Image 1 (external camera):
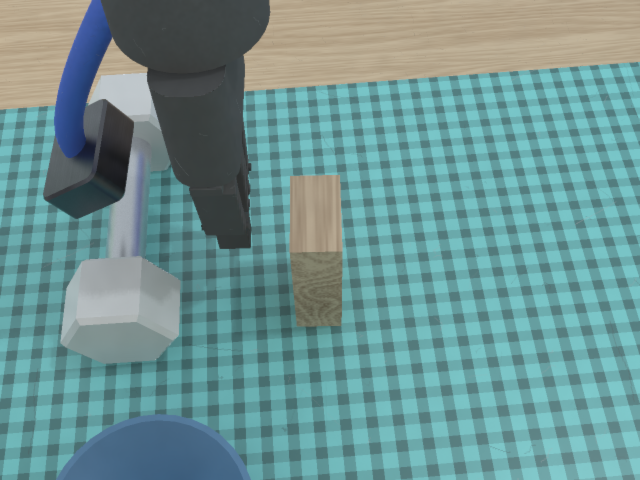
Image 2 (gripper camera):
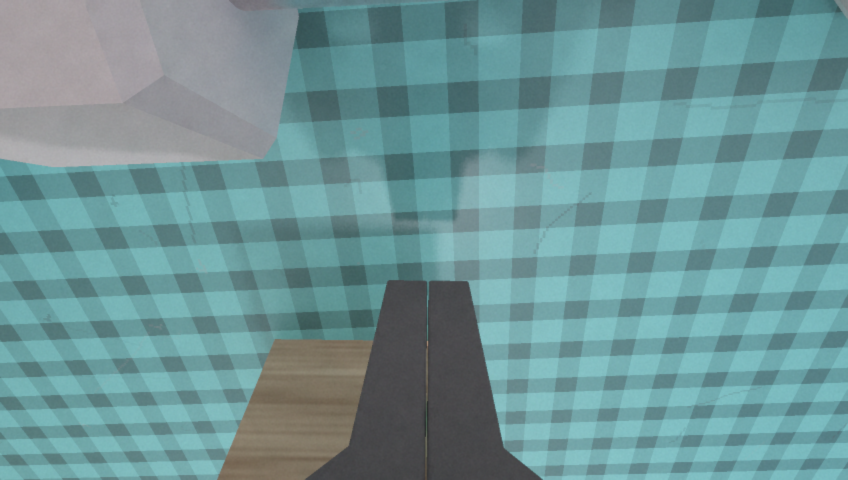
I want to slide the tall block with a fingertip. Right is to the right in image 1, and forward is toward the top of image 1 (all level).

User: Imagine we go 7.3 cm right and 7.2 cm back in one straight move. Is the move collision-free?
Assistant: No.
